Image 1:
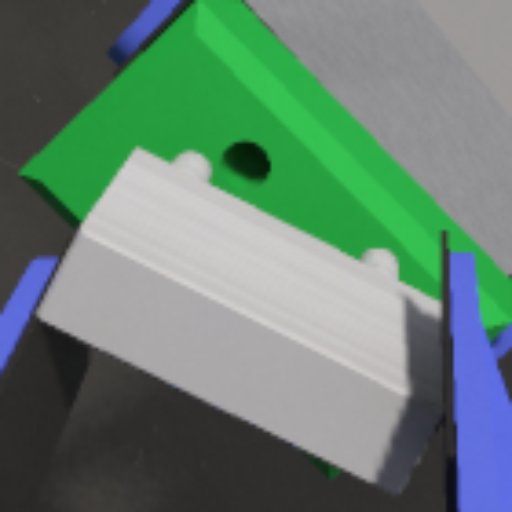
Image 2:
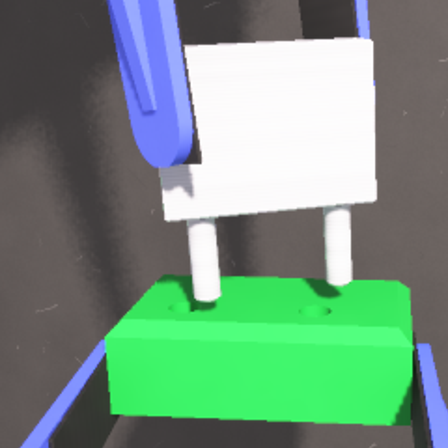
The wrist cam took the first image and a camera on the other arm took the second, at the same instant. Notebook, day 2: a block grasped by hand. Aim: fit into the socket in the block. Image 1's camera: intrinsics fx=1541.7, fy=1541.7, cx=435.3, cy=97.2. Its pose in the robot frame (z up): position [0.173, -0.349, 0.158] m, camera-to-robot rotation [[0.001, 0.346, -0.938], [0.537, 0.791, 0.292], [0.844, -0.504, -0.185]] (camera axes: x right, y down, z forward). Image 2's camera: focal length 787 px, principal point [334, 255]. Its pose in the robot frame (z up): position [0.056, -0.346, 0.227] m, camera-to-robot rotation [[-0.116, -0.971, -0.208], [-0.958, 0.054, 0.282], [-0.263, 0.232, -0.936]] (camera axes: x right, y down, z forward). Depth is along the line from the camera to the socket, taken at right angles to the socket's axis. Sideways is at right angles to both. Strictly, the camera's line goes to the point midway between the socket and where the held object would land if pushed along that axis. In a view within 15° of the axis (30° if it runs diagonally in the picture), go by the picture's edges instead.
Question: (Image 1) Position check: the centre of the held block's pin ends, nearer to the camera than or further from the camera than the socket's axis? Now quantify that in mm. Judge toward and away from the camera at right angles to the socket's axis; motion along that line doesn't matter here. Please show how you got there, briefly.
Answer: Image 1: tip at [285, 218], socket at [317, 238]
Image 2: tip at [274, 291], socket at [249, 309]
Let g be the gap along the axis, d the offset away from image 1's camera, and s the offset to the right in image 1
s ≈ -4.0 mm
In image 1 it looks -0.8 mm out along the axis: 0.32 g + 0.95 d + 0.03 s = -0.8
In image 2 it looks 2.9 mm out along the axis: 0.94 g + 0.33 d - 0.08 s = 2.9
Solving: g = 3.4 mm, d = -1.9 mm
Answer: 1.9 mm nearer

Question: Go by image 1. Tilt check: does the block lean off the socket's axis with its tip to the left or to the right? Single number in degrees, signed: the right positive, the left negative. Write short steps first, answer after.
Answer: Tip at [285, 218]
30 mm back along its center line: [255, 321]
If it were straight, that would be at [239, 318]
The difference has a component of 16.3 px to the right
At about 11.47 px/mm, that's 16.3 / 11.47 = 1.4 mm
Its back end leans asin(1.4 / 30) = 3° that way, so its tip points to the left
Answer: -3

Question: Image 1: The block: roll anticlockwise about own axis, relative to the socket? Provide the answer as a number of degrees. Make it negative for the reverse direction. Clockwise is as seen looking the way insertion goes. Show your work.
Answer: Across its tip, its midline runs from [173, 161] to [395, 274]
Matched to the socket, that would run from [196, 130] to [371, 304]
So it's rolled about 18° anticlockwise
Answer: 18

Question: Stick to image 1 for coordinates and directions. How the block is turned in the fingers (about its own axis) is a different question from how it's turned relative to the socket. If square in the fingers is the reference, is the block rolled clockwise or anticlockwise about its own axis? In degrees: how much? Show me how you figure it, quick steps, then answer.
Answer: Across its tip, its midline runs from [173, 161] to [395, 274]
Square in the fingers, that would run from [160, 220] to [410, 216]
So it's rolled about 29° clockwise
Answer: 29 degrees clockwise
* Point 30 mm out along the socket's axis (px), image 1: [278, 339]
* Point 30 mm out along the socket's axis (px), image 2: [244, 131]
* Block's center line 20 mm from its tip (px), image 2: [267, 173]
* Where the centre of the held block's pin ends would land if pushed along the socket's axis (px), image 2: [275, 310]
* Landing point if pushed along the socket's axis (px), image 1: [289, 209]
